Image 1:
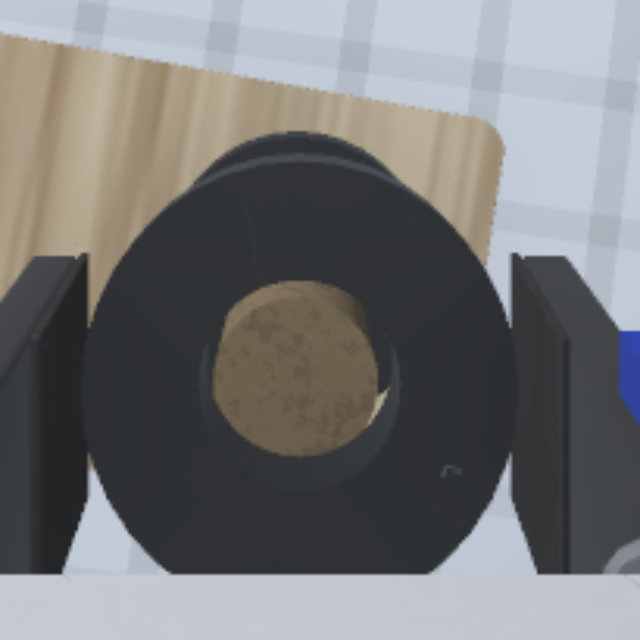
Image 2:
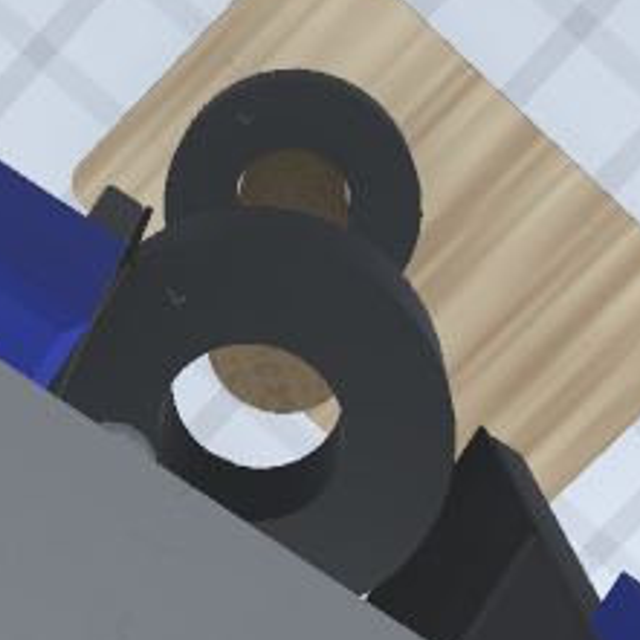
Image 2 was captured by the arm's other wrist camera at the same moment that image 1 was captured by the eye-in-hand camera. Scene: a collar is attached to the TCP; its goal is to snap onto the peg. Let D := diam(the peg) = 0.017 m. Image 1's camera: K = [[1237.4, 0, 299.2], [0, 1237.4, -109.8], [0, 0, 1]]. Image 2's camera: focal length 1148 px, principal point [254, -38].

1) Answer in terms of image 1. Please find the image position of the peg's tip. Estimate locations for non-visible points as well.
[295, 382]
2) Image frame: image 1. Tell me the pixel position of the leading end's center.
[299, 358]
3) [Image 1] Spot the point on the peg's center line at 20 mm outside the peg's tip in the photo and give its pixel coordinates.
[295, 450]
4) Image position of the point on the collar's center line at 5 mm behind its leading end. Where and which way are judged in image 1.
[299, 371]
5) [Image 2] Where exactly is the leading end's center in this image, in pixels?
[257, 386]
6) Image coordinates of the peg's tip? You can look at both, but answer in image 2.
[282, 340]
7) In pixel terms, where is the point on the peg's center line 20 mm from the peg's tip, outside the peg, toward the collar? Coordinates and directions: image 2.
[275, 427]
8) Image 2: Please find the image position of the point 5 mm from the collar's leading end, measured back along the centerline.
[254, 409]
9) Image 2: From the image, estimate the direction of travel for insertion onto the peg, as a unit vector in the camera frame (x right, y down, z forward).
[0.05, -0.08, 1.00]
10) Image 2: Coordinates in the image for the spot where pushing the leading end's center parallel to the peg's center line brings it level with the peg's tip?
[260, 365]
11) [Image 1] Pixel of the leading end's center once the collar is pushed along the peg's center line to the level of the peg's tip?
[299, 344]
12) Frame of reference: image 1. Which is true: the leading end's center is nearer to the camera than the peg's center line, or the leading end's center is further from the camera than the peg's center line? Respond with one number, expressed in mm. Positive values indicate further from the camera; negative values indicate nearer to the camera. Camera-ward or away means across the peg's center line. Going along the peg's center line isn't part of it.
-3.8
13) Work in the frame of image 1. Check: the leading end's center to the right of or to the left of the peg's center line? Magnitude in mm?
right, 0.4 mm
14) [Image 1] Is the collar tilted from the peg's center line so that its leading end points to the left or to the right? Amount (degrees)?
right, 0.1°
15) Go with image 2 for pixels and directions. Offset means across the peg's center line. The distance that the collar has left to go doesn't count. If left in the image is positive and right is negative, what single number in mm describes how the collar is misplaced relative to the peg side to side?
+2.1 mm
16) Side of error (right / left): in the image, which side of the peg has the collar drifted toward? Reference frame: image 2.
Left
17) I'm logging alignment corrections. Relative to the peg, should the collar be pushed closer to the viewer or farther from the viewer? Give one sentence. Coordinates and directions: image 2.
It should be pushed closer to the viewer.
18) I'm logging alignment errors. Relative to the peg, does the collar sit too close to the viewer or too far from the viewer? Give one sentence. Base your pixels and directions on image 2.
It sits too far from the viewer.
